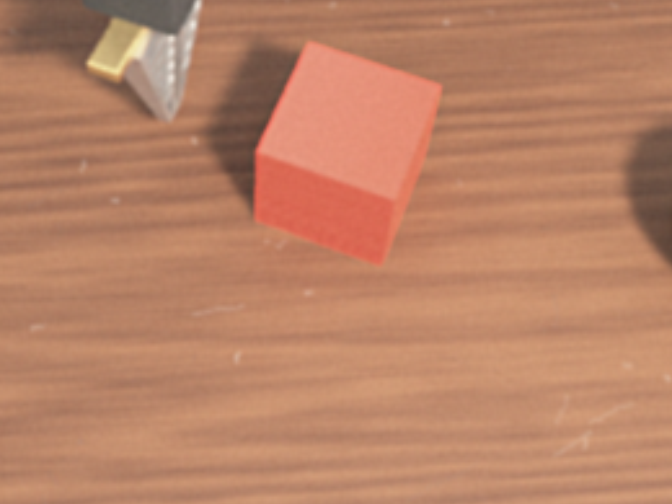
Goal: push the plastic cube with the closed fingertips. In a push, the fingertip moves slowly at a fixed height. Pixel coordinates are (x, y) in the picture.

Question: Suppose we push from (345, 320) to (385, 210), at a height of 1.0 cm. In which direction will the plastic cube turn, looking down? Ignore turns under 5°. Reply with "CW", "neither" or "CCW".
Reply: CCW
